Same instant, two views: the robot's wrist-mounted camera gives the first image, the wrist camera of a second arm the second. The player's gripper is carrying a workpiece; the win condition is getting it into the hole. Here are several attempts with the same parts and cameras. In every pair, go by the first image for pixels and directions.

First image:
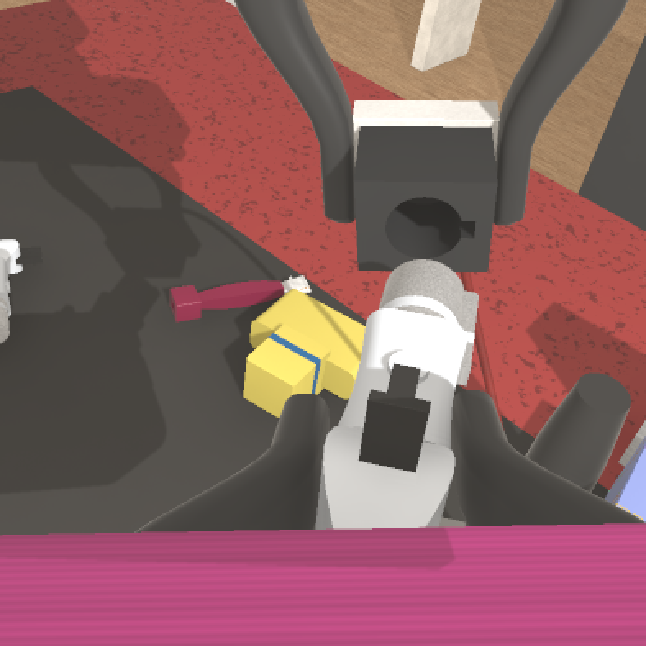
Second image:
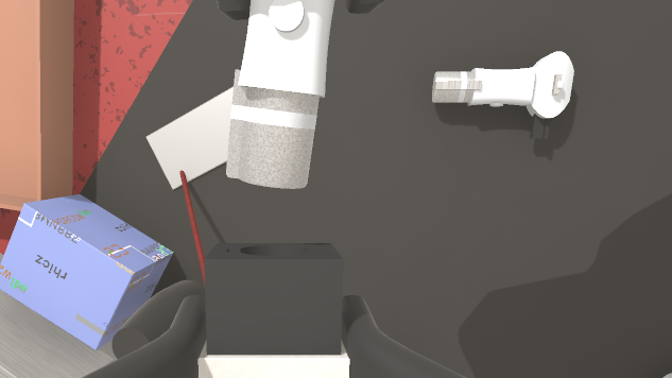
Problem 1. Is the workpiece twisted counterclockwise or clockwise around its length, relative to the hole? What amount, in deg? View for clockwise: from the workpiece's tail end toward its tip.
7° clockwise
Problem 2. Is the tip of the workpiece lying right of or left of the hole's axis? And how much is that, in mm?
0.3 mm right
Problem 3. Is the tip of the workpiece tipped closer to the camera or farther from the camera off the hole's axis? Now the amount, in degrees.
7° farther
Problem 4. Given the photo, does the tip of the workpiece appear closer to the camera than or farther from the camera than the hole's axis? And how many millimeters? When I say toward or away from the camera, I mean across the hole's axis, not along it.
3.4 mm farther
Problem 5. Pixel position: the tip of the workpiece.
(425, 291)
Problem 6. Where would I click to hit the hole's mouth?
(424, 229)
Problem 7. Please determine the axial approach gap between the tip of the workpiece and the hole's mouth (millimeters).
14.1

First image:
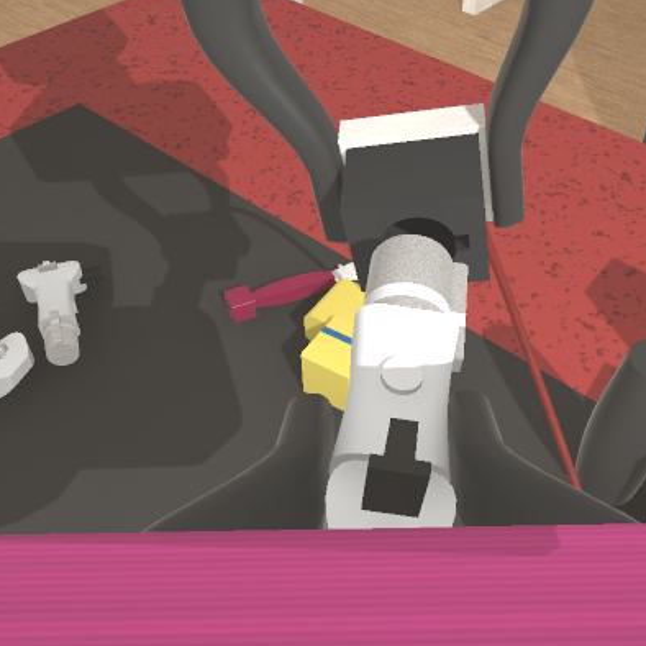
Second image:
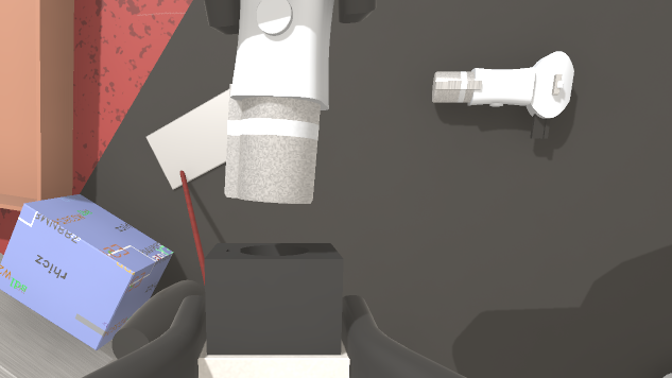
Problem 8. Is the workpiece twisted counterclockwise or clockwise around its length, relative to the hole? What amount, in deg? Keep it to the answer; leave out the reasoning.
15° clockwise
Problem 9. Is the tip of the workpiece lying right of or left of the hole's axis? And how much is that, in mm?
1.0 mm left
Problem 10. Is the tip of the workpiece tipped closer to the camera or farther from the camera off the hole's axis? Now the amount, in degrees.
1° closer
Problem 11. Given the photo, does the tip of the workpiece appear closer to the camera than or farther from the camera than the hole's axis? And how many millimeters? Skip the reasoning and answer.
6.0 mm closer
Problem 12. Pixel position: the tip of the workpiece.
(412, 263)
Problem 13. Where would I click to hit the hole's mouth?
(418, 247)
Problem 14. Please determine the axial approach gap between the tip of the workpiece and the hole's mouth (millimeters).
10.6
